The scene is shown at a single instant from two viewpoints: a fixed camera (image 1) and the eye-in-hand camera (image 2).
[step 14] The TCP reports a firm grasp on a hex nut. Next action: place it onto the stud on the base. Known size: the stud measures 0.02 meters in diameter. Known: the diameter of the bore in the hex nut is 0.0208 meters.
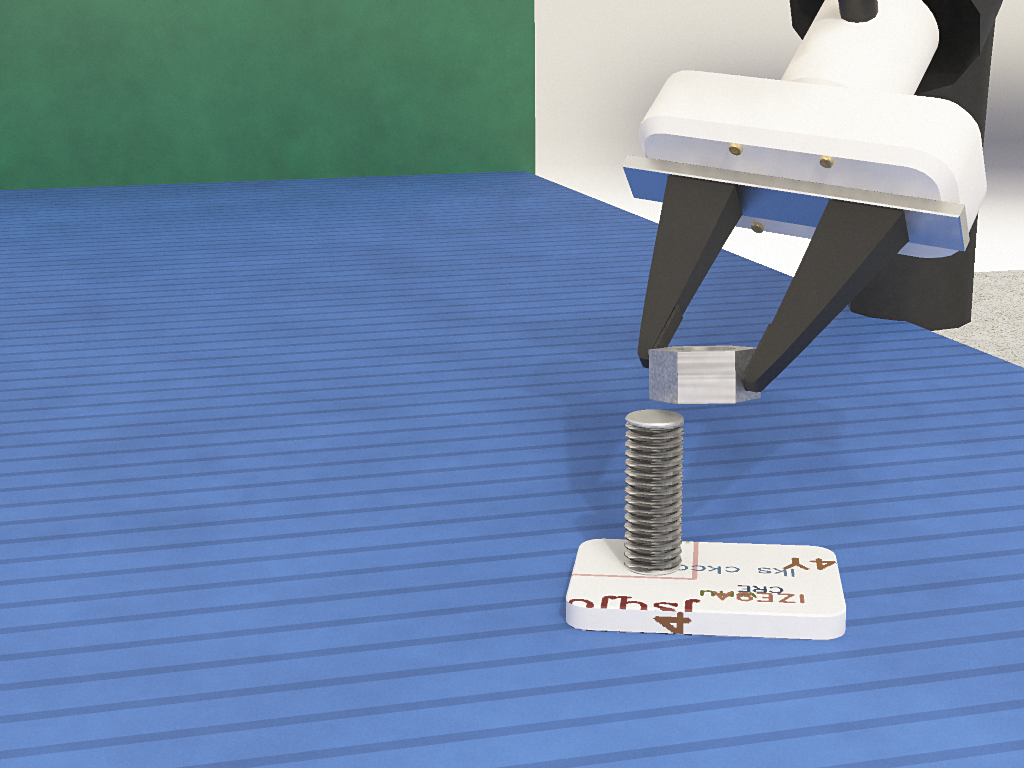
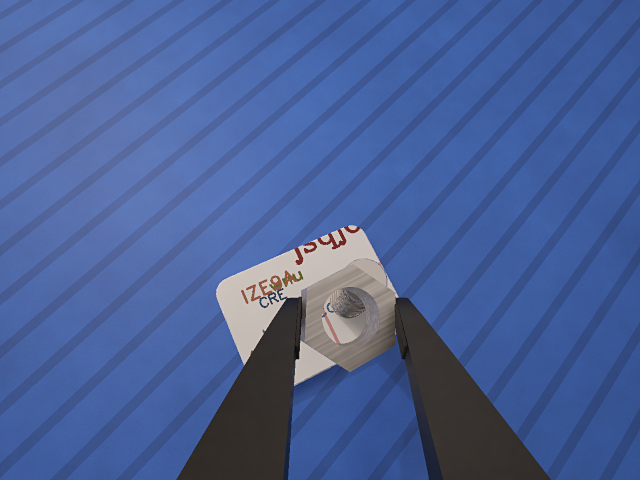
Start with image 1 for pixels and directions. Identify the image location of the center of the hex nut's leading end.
[704, 399]

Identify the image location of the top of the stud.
[654, 416]

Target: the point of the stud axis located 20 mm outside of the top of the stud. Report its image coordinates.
[655, 357]

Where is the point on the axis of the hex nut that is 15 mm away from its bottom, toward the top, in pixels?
[704, 354]

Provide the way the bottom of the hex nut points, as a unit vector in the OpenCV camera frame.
[0.02, 1.00, 0.08]

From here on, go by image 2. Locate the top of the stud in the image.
[365, 280]

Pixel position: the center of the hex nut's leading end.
[340, 316]

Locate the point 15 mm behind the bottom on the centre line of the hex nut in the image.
[350, 316]

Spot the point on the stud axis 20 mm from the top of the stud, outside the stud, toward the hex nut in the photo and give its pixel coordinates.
[374, 269]

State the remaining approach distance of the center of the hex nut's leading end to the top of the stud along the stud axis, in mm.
3.9 mm

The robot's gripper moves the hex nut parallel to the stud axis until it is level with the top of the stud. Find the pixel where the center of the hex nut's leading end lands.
[339, 317]

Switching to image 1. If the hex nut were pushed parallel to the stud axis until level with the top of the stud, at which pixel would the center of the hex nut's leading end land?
[704, 410]

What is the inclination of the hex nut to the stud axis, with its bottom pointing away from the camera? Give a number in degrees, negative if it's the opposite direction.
-9

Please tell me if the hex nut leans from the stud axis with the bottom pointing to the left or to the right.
right

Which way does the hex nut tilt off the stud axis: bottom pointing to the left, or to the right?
right

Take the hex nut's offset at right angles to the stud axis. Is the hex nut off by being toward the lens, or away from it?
Away from the lens, 8.7 mm.

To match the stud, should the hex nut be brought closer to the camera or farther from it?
Closer

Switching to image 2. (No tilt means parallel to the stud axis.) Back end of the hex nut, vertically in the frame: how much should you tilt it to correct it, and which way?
7°, up

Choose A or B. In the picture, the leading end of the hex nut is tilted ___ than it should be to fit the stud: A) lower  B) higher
B
